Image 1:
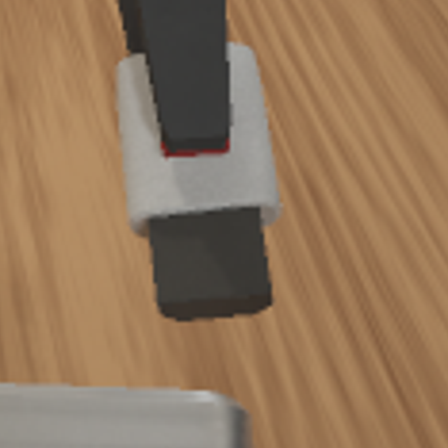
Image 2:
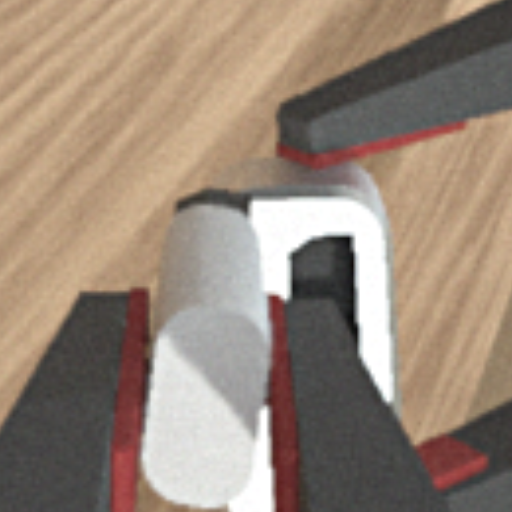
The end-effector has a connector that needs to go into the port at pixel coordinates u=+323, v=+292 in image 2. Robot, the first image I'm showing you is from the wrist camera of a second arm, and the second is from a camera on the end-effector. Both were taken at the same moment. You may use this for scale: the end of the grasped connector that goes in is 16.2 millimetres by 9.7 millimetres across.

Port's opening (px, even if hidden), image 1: (131, 405)
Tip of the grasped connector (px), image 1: (216, 308)
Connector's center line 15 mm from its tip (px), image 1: (203, 208)
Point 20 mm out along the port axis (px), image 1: (129, 251)
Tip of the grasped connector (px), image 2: (207, 246)
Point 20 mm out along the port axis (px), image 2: (336, 352)
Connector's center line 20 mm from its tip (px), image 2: (206, 320)
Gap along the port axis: 17.6 mm
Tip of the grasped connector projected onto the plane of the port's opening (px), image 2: (207, 202)
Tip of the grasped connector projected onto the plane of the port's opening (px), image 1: (222, 438)
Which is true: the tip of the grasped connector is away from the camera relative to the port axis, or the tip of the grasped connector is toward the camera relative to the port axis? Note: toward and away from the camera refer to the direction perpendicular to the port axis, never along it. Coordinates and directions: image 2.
Toward
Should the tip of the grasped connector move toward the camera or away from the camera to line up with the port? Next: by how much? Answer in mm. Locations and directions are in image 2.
Away, 14.3 mm
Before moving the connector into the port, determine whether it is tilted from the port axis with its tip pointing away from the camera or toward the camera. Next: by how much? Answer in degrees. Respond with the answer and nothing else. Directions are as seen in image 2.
Toward, 5 degrees
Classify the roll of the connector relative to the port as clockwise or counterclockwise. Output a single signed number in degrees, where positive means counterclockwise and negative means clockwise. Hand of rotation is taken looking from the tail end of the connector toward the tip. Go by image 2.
-10
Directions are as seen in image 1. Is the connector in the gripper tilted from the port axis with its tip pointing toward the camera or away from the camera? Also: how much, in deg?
0 degrees
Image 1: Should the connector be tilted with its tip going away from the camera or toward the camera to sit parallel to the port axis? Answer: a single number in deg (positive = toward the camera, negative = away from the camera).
0
